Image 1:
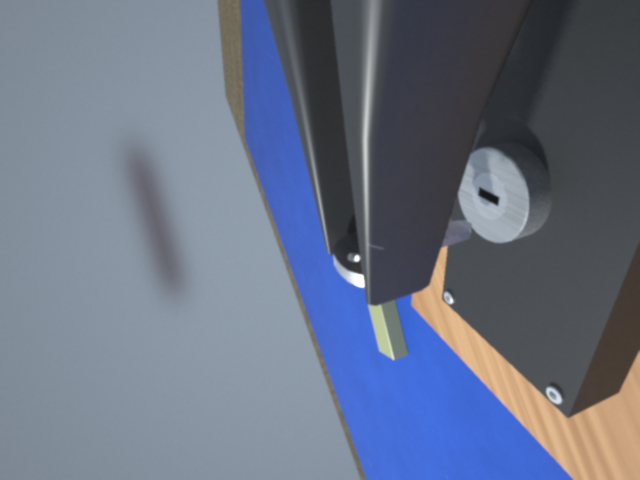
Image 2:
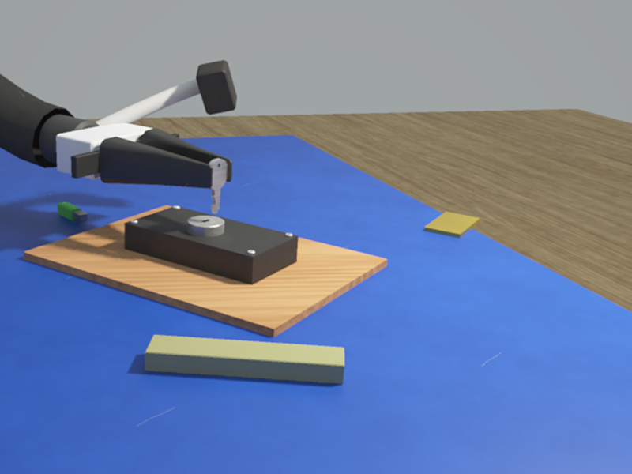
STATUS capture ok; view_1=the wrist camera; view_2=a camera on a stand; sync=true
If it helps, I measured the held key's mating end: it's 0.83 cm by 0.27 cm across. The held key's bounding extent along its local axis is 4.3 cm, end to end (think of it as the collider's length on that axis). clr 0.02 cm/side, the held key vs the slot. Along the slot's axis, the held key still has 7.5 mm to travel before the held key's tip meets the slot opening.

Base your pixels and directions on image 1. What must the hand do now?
Shift the held key 6.8 mm up in the image and 2.9 mm closer to the camera. Then push it straight in.
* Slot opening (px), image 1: (488, 196)
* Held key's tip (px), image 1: (468, 225)
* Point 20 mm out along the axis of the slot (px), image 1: (432, 211)
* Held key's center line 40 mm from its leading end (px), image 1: (349, 264)
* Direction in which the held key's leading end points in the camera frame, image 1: [0.92, -0.27, 0.28]
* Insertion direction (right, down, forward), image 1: [0.93, -0.25, 0.28]
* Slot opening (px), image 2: (205, 220)
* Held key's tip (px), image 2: (214, 213)
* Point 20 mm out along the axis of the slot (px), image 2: (206, 196)
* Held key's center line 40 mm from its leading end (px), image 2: (217, 163)
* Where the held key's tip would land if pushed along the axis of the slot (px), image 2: (214, 222)
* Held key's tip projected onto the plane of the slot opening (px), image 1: (488, 219)

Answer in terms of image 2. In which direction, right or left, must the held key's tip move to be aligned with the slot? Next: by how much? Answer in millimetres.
Left, 6.8 mm

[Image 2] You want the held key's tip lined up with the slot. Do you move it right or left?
Left
